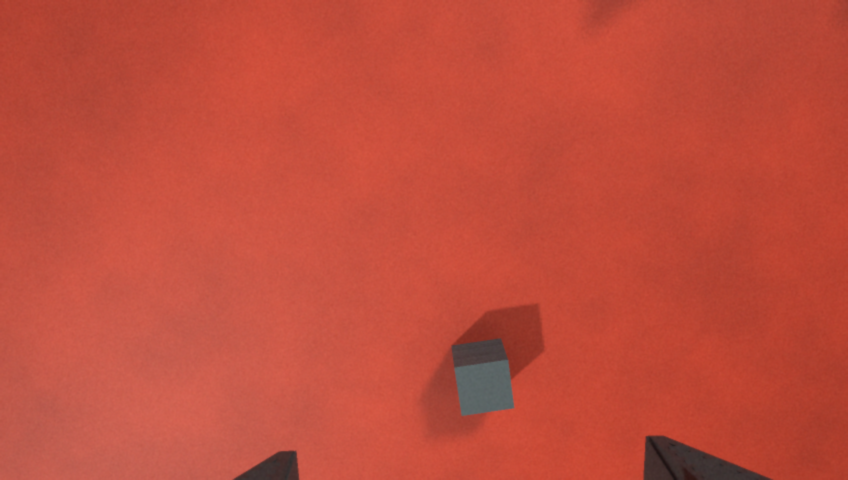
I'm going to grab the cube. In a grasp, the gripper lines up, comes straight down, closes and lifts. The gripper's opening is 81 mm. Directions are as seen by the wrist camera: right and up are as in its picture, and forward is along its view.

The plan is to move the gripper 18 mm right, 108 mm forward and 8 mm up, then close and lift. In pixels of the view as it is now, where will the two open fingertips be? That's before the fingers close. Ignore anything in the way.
[396, 359] and [596, 350]

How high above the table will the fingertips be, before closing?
27 mm

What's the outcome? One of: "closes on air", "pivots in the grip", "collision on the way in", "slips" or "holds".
closes on air

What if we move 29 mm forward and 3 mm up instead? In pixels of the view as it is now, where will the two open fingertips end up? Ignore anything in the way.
[319, 427] and [608, 415]

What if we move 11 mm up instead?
[299, 432] and [643, 417]

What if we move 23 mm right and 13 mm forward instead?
[401, 457] and [717, 444]

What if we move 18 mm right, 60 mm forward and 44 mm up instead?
[389, 276] and [636, 266]
